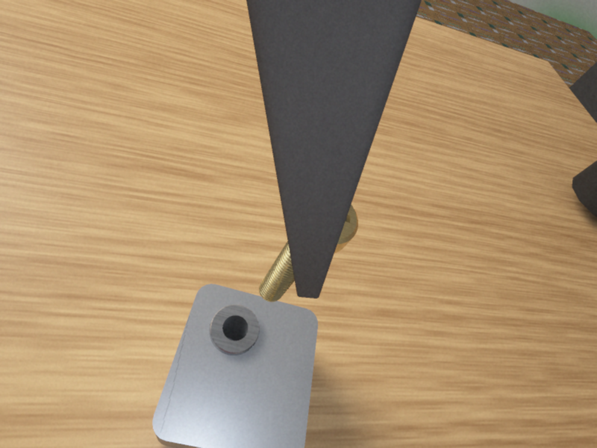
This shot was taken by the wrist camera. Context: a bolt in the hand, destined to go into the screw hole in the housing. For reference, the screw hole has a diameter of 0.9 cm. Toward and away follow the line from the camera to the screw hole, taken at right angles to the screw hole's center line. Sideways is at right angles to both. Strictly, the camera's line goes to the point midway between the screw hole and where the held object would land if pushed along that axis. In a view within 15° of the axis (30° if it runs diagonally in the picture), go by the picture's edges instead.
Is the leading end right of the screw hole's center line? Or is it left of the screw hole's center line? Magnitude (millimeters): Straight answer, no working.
right, 4.4 mm

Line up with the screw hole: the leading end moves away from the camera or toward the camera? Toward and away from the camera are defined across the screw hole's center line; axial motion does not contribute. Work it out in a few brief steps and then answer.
Leading end at (270, 290), screw hole at (235, 327)
Gap along the axis ≈ 22.7 mm
Pushed straight in, it lands at (256, 315)
Its miss has a component of 20.7 px away from the camera
Scale that way ≈ 2.75 px/mm
Offset = 20.7 / 2.75 = 7.5 mm
So: toward

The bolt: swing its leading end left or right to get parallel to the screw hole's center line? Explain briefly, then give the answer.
Leading end at (270, 290)
10 mm back along its center line: (280, 277)
If it were straight, that would be at (278, 276)
The difference has a component of 1.7 px right
At about 3.45 px/mm, that's 1.7 / 3.45 = 0.5 mm
Its tail end leans asin(0.5 / 10) = 3° that way, so its leading end points left
So: right
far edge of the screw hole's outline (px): (241, 316)
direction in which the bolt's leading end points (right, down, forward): [-0.34, 0.53, 0.77]
